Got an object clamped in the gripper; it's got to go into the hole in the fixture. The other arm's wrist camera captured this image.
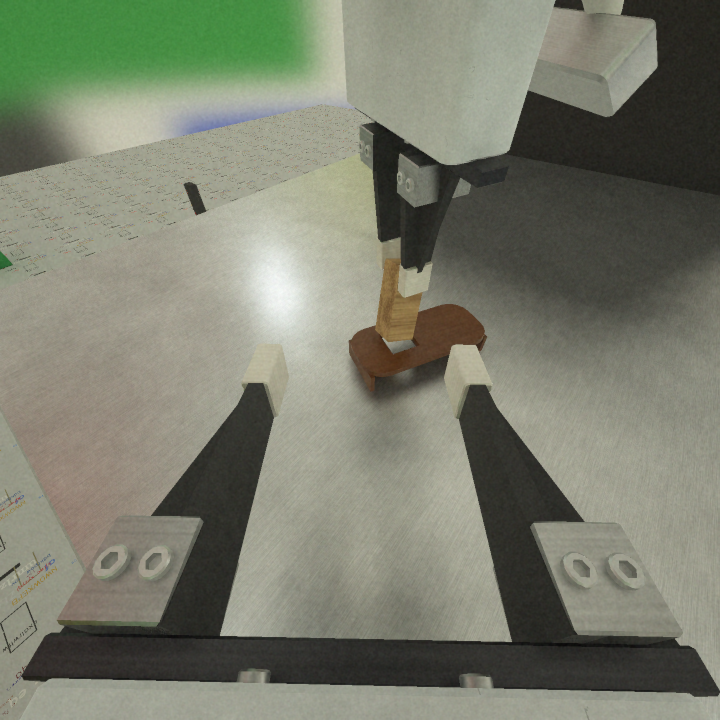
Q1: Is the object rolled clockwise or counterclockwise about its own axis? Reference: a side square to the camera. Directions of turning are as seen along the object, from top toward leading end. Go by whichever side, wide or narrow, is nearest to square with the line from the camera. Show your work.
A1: Across its leading end, its midline runs from [381, 335] to [405, 333]
Square to the camera, that would run from [379, 332] to [407, 336]
So it's rolled about 34° counterclockwise
So: Counterclockwise

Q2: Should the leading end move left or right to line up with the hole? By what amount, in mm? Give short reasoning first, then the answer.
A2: Leading end at [393, 334], hole at [398, 339]
Gap along the axis ≈ 5.0 mm
Pushed straight in, it lands at [392, 339]
Its miss has a component of 6.0 px left
Scale that way ≈ 1.31 px/mm
Offset = 6.0 / 1.31 = 4.6 mm
So: 4.6 mm right

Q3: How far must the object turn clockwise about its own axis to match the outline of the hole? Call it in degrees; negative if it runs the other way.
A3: -1

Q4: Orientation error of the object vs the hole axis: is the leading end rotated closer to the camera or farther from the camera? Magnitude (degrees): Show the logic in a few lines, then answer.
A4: If it were straight, the object would be seen about 46° from end-on
It's seen about 65° from end-on
Its top leans 65 - 46 = 19° farther from the camera, so its leading end points closer to the camera
So: 19° closer
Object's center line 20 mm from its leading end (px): [397, 309]
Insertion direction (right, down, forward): [0.00, 0.67, 0.75]
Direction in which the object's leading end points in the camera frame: [-0.11, 0.86, 0.50]
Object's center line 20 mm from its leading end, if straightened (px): [395, 314]
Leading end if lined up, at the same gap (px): [399, 334]
